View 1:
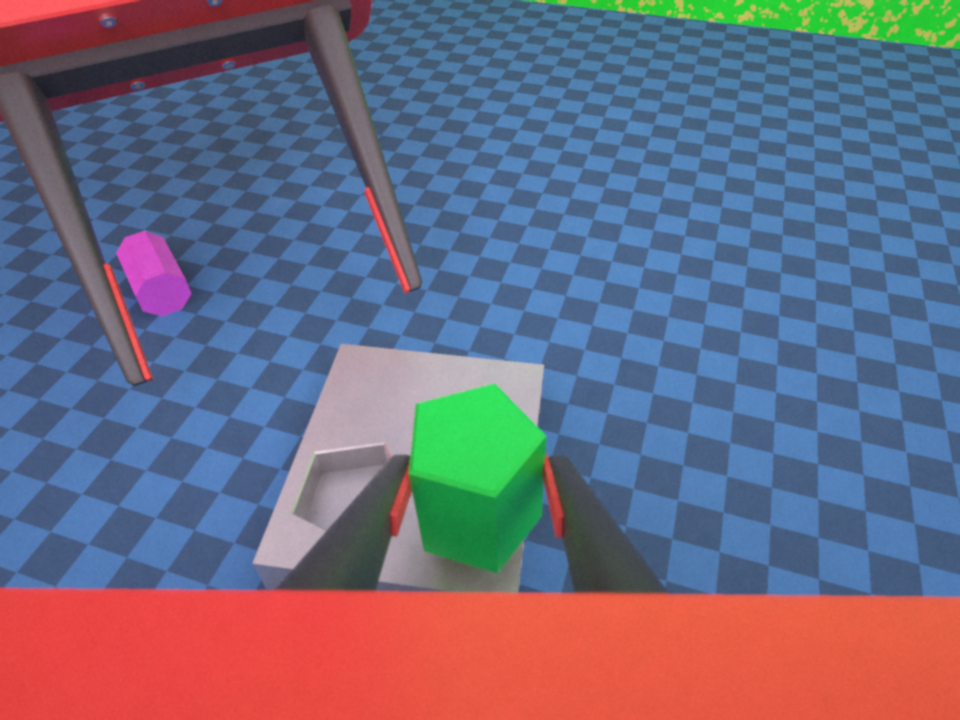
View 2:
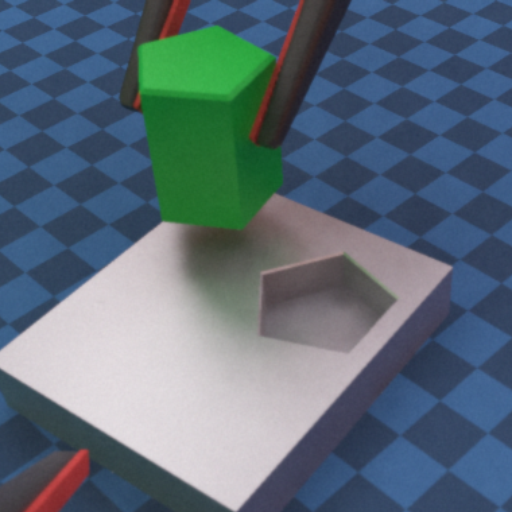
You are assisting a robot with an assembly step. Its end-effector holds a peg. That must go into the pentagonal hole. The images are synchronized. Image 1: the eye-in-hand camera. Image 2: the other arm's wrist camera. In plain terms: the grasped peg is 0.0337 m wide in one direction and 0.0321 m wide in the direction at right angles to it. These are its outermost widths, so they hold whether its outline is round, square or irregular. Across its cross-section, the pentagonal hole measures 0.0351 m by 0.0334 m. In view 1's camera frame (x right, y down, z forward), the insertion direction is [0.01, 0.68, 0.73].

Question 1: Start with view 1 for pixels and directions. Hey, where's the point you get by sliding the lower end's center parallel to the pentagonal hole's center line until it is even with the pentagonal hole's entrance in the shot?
(478,535)
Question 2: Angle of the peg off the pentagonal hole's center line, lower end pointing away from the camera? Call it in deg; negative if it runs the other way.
0
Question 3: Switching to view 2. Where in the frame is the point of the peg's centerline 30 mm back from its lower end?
(204,94)
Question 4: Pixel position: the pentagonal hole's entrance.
(321,300)
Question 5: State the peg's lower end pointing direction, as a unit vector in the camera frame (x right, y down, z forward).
[0.01, 0.69, 0.72]
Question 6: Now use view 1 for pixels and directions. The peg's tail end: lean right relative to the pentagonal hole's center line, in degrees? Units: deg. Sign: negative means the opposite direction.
-1
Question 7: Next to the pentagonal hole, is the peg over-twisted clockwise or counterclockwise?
counterclockwise
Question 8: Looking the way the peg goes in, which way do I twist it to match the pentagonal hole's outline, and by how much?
Clockwise, 8°
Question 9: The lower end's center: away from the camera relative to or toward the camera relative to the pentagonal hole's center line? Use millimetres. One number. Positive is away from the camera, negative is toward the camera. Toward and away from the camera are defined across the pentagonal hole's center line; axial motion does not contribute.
-24
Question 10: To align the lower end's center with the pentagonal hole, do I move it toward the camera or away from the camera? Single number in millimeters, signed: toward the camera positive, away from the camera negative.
-24
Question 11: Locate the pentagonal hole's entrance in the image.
(351,487)
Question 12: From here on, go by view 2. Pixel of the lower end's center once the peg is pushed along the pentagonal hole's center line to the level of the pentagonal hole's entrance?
(220,221)
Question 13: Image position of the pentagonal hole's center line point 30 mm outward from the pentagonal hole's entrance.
(316,203)
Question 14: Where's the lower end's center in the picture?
(216,193)
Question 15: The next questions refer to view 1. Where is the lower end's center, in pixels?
(477,518)
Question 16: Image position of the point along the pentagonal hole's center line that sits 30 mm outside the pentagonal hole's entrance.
(335,427)
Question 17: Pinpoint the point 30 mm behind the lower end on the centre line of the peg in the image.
(473,456)
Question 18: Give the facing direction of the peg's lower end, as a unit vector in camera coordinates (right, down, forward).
[0.03, 0.68, 0.73]
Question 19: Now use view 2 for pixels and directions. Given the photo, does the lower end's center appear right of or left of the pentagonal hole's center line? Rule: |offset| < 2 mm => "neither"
Left
